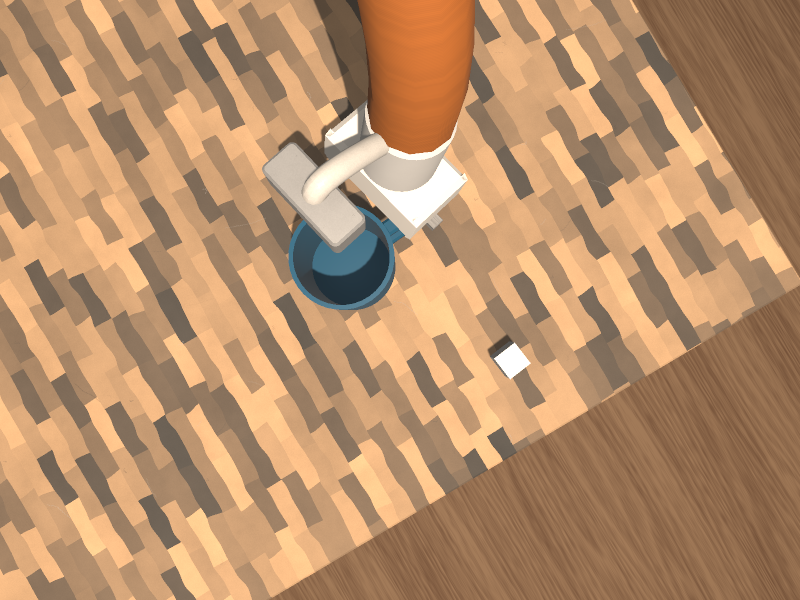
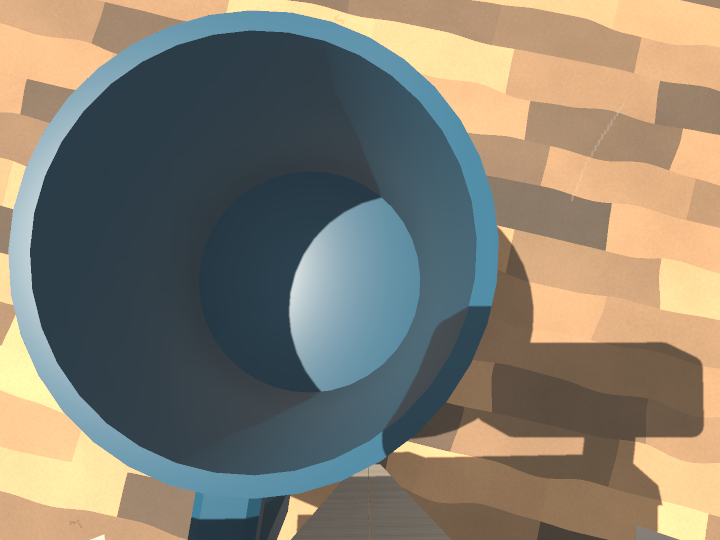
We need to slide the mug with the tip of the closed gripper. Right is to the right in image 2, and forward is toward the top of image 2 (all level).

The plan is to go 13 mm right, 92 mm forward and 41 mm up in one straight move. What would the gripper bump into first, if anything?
The mug
